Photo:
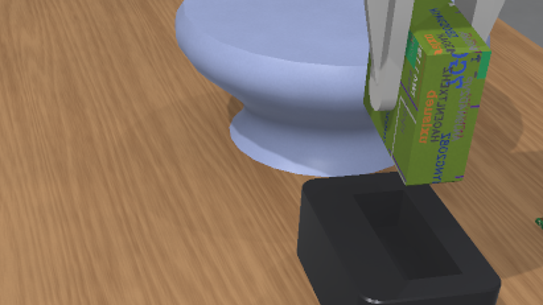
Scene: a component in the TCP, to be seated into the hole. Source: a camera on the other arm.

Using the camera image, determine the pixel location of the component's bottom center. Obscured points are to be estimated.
(409, 142)

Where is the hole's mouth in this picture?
(404, 231)

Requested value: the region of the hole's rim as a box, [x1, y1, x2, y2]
[351, 189, 463, 280]

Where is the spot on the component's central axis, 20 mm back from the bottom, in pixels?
(419, 80)

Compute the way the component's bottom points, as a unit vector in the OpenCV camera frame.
[-0.01, 0.70, 0.71]

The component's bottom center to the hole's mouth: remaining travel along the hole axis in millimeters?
20 mm

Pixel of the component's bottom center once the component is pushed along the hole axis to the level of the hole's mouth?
(399, 200)

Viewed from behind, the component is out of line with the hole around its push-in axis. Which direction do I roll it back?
Counterclockwise

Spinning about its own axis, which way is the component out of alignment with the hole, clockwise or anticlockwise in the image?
It's out clockwise.

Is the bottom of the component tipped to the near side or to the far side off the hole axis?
Far side

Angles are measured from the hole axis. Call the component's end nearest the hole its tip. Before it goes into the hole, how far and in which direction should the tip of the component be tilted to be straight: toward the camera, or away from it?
4.5° toward the camera

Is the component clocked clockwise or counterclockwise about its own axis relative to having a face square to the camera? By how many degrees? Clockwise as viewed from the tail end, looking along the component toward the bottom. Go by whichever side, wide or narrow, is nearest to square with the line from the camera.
Counterclockwise, 21.8°

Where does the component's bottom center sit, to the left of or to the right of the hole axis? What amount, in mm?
Left, 3 mm

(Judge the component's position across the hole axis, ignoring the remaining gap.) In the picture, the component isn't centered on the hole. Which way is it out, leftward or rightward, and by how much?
Leftward, 3 mm

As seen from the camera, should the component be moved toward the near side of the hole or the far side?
near

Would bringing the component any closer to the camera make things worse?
No
